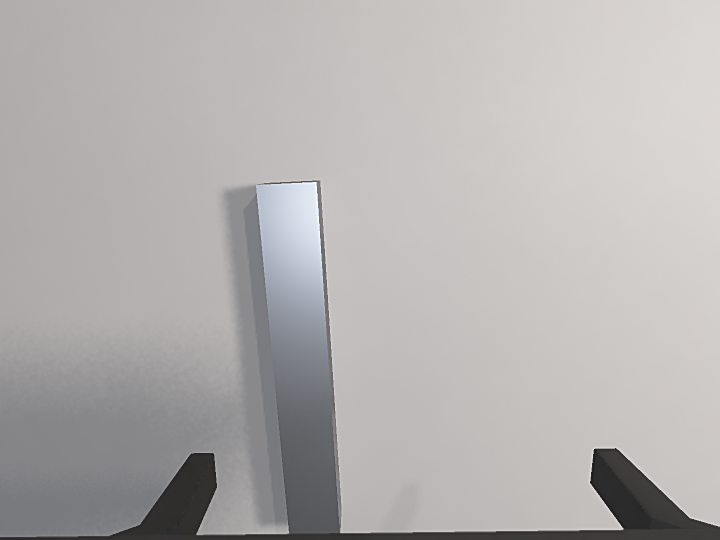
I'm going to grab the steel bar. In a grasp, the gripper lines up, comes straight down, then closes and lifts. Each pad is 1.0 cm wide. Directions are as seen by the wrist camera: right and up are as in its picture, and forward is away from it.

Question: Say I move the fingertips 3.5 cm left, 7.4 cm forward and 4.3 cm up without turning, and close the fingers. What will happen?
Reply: It's held firmly, and lifts cleanly.

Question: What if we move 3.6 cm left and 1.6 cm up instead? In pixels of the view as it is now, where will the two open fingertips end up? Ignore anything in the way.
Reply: (65, 405) and (442, 401)
